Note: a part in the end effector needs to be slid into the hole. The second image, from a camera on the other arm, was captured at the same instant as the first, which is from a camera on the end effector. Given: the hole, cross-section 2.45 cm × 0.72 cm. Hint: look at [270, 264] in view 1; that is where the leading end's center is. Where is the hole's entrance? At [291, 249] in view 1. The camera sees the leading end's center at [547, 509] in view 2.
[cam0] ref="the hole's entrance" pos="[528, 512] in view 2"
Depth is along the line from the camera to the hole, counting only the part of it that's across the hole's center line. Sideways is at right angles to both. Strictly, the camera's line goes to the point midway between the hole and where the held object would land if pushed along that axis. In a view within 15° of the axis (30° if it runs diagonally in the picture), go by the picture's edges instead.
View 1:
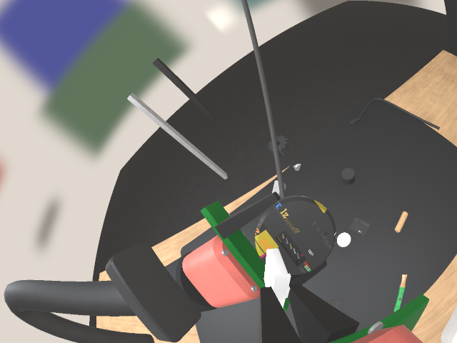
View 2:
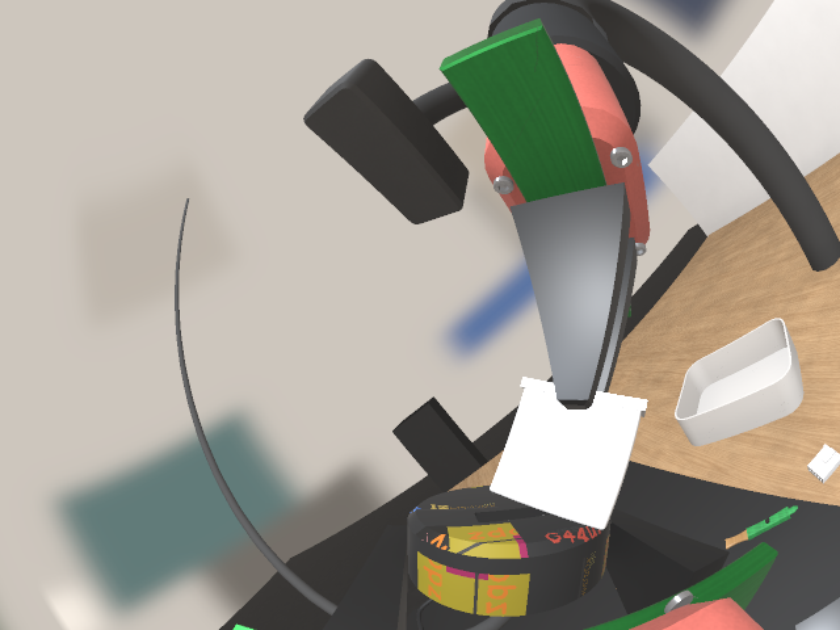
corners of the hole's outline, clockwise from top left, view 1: [274, 237], [284, 229], [307, 260], [297, 266]
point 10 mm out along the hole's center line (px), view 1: [292, 255]
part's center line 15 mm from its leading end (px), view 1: [276, 282]
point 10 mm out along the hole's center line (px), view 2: [529, 472]
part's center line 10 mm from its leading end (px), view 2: [565, 460]
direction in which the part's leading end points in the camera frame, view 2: [-0.35, 0.90, -0.26]
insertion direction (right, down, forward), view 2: [0.01, 0.97, -0.26]
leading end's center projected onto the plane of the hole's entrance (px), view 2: [546, 534]
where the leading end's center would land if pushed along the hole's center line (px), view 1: [271, 260]
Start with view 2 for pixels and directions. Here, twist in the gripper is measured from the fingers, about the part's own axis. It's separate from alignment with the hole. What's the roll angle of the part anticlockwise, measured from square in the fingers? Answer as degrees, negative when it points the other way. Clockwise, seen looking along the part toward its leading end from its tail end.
0
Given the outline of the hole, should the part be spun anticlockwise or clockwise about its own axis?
anticlockwise
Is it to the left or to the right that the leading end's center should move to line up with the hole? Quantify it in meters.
left, 0.0041 m
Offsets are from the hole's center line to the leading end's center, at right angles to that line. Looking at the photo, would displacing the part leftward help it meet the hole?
Yes
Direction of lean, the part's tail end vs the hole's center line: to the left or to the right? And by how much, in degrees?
right, 19°
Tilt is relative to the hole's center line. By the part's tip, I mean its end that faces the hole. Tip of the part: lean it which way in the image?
Right
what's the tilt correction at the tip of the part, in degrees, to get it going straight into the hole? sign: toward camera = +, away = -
-9°
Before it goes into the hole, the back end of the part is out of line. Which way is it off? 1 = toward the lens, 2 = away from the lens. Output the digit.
2
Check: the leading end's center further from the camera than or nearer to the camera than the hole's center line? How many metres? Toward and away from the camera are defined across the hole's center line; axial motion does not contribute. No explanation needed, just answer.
nearer, 0.0135 m
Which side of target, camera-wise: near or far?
Near.
